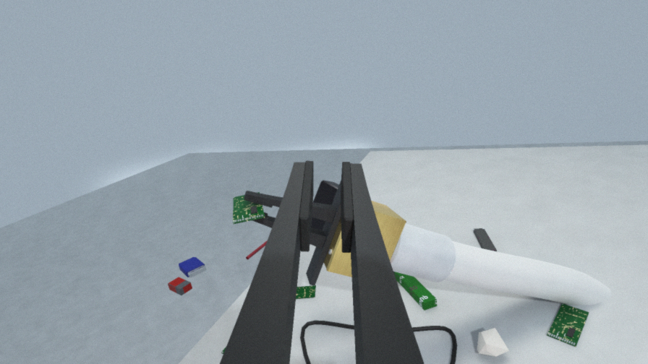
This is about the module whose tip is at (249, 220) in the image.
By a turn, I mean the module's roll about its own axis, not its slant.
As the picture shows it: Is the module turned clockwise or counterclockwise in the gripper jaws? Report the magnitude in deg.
Counterclockwise, 28°

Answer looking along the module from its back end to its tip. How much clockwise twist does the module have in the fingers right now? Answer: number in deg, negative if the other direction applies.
28

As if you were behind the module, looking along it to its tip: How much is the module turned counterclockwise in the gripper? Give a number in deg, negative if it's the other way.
-28
